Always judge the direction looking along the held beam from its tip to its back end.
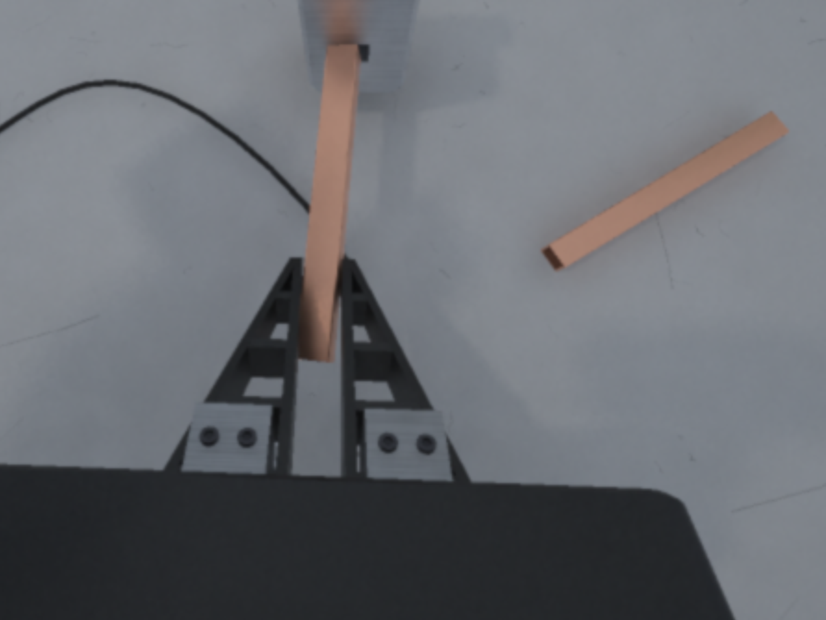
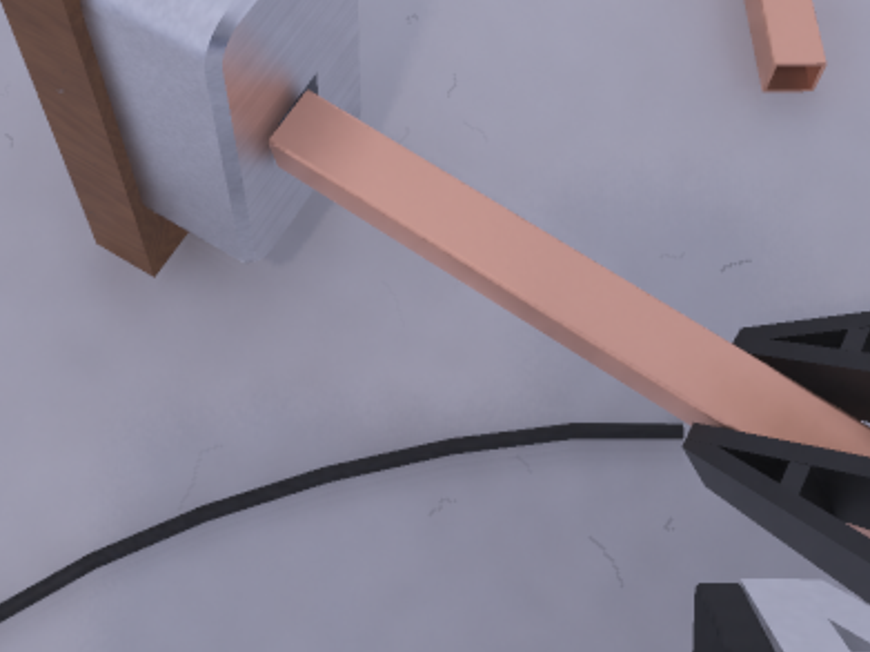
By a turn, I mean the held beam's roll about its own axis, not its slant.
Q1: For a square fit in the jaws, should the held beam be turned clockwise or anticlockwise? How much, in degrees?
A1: Anticlockwise, 11°
